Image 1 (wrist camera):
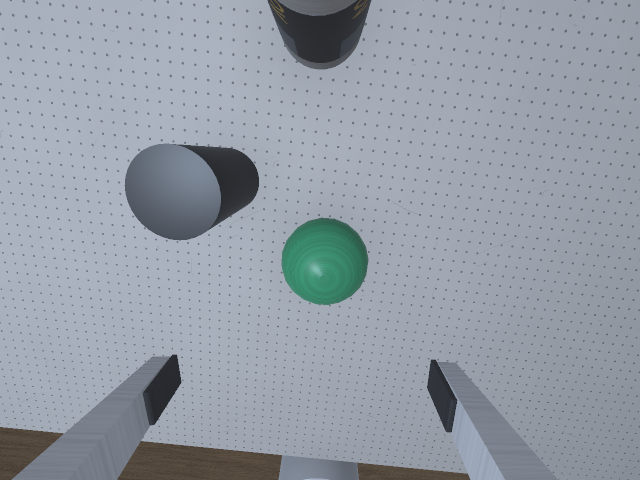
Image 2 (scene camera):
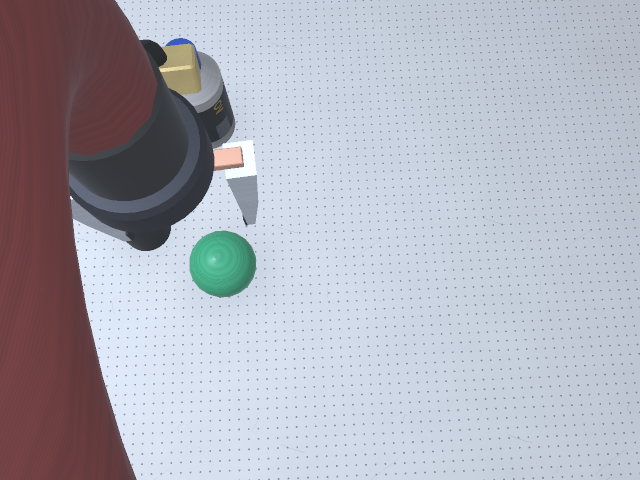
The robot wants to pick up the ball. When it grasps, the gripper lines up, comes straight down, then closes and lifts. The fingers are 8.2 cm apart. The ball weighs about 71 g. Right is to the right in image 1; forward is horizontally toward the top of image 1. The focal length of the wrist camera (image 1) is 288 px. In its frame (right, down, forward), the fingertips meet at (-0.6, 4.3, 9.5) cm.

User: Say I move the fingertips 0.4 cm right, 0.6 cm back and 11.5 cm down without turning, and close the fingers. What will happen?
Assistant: It's held firmly, and lifts cleanly.
